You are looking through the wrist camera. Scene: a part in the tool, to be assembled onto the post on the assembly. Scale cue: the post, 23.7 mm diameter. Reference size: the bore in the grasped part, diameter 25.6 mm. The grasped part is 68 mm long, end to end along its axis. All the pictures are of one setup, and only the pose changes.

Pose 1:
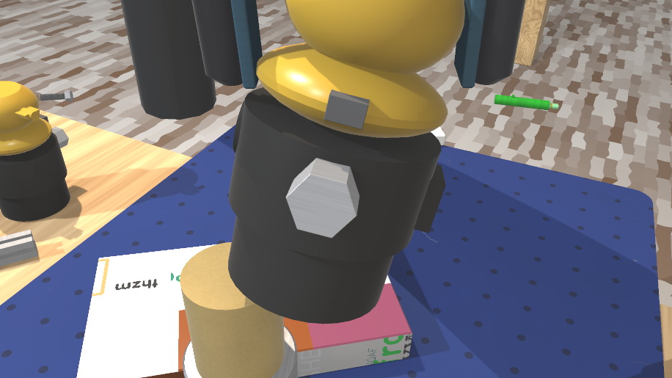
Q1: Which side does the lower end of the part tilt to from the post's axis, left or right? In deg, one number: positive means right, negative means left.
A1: -13
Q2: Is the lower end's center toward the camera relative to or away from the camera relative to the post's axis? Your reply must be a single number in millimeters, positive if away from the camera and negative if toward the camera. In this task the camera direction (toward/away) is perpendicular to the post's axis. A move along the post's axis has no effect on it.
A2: -7.9
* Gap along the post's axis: 5.1 mm

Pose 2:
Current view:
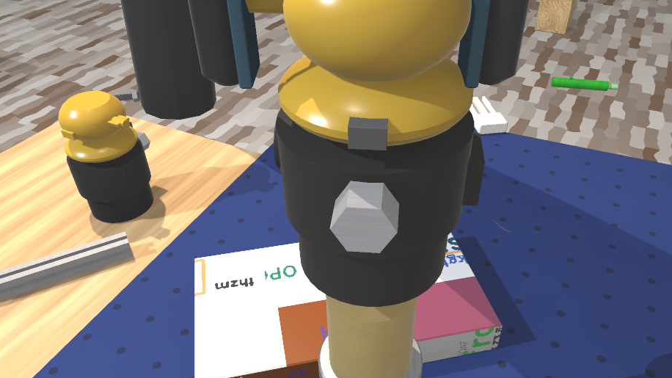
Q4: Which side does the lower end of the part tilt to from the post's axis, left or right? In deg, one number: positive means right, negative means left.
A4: 0
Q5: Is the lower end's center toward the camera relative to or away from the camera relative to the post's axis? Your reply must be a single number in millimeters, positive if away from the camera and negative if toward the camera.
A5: 0.0
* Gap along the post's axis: 11.6 mm

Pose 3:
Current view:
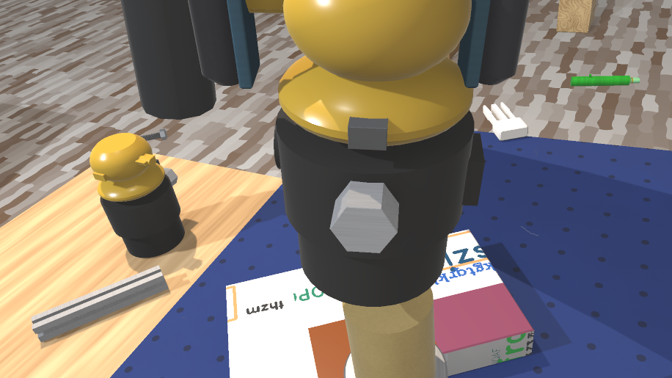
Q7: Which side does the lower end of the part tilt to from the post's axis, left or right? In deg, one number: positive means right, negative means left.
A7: -6
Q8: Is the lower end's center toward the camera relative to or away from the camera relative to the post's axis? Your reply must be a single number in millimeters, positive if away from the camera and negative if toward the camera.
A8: +0.2
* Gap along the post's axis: 15.9 mm

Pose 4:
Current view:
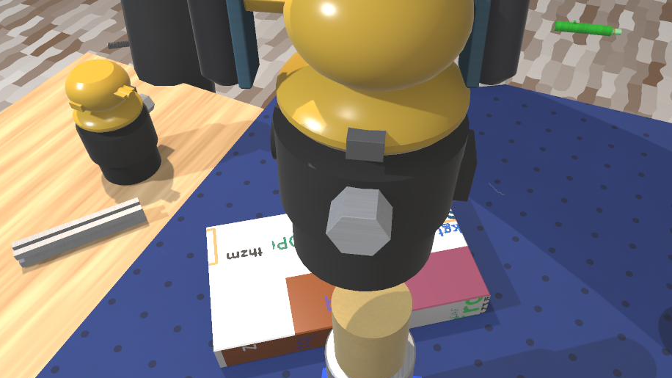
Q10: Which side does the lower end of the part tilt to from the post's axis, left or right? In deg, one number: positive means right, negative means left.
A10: -2
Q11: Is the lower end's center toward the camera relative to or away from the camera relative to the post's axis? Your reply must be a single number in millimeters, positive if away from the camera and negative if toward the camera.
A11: +0.7
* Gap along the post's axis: 30.0 mm

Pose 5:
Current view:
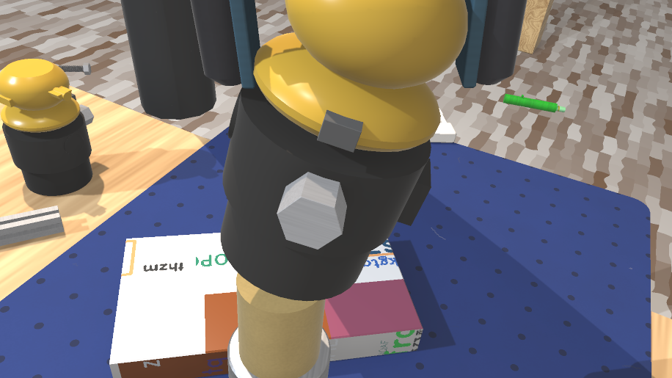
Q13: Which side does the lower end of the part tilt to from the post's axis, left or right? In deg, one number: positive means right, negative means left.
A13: -12
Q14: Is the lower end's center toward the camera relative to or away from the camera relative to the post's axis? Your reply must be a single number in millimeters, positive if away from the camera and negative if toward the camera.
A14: -3.2
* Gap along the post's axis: 15.0 mm

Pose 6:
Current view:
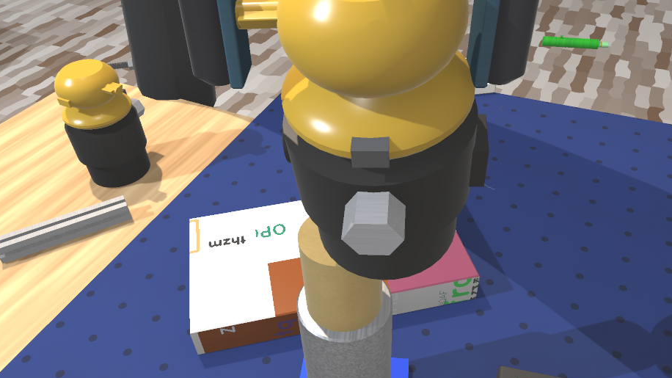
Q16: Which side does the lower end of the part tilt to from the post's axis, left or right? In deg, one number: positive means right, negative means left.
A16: +4
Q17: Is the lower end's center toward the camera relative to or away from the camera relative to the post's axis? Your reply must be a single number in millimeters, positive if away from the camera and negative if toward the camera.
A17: -6.7
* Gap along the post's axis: 10.8 mm

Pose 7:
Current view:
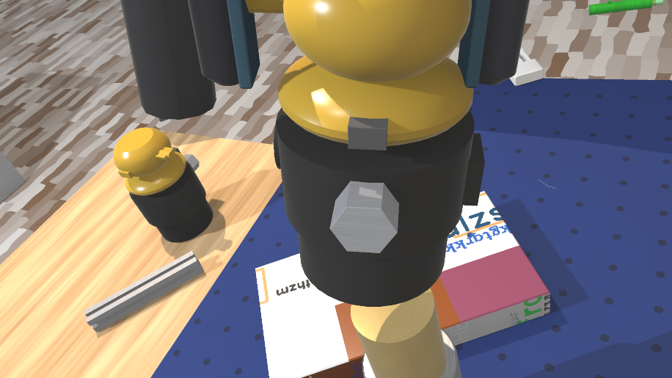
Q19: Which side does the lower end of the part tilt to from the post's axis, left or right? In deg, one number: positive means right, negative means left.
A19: -14
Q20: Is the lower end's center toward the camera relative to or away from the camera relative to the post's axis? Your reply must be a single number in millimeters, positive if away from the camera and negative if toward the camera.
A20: -2.5
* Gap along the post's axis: 25.8 mm

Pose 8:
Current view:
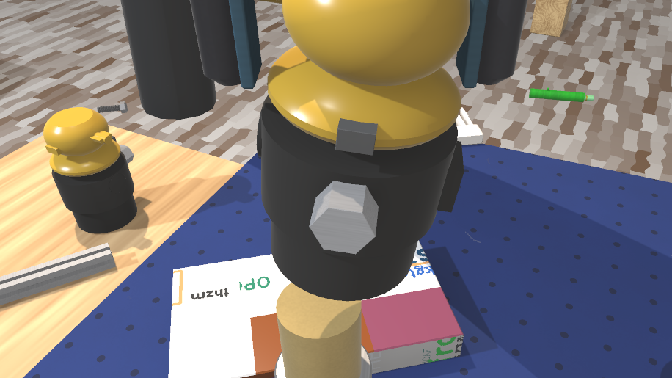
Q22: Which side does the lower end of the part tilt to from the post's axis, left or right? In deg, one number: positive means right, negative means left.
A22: -7
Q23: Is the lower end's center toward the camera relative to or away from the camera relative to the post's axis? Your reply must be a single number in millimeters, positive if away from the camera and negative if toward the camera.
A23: -3.1
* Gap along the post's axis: 24.2 mm
